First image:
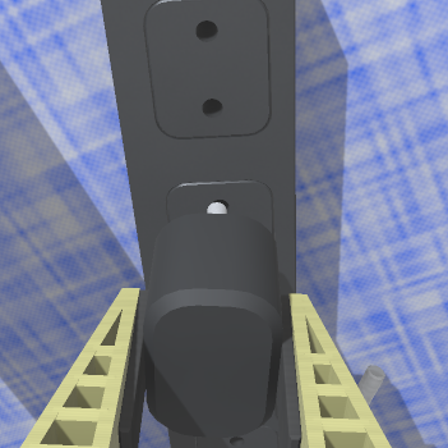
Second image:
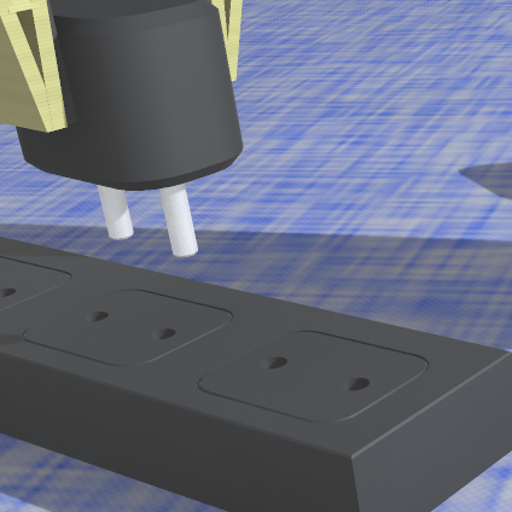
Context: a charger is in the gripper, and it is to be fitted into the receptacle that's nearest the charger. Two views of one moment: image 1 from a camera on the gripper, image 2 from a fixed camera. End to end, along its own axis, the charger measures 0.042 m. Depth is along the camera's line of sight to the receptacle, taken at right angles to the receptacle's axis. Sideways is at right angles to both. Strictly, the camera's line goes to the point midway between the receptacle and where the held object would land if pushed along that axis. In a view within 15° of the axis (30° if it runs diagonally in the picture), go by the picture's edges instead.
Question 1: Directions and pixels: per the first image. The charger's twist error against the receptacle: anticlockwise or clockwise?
The twist error is clockwise.
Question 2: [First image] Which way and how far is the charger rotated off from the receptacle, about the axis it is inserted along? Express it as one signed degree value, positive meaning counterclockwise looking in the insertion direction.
-5°
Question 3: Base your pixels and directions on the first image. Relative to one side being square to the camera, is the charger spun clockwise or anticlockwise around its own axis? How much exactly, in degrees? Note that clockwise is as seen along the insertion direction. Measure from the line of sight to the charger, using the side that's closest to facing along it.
0 degrees
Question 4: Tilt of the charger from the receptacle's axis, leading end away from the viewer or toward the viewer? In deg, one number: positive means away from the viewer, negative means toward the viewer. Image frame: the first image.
-1
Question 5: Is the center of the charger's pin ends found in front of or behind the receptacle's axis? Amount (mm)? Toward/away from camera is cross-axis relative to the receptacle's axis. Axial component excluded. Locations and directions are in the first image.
In front, 11.7 mm
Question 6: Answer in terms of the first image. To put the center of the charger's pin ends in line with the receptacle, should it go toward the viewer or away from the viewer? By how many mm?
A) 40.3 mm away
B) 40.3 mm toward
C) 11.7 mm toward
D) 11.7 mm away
D
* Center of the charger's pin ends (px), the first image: (215, 241)
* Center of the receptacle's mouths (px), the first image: (222, 236)
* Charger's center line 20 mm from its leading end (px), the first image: (214, 297)
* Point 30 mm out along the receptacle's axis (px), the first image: (220, 313)
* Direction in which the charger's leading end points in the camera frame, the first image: [0.04, -0.58, 0.81]
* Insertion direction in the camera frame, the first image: [0.04, -0.58, 0.82]
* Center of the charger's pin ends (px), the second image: (153, 245)
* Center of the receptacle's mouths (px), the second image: (127, 325)
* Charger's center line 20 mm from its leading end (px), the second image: (129, 135)
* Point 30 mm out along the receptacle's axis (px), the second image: (92, 171)
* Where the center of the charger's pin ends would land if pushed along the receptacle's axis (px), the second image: (172, 335)
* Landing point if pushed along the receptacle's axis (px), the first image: (217, 200)
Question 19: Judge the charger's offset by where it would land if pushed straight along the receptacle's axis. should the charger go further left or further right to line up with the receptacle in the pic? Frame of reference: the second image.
further left
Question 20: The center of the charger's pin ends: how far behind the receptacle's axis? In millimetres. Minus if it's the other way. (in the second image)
-9.2
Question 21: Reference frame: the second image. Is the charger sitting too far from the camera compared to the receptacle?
No
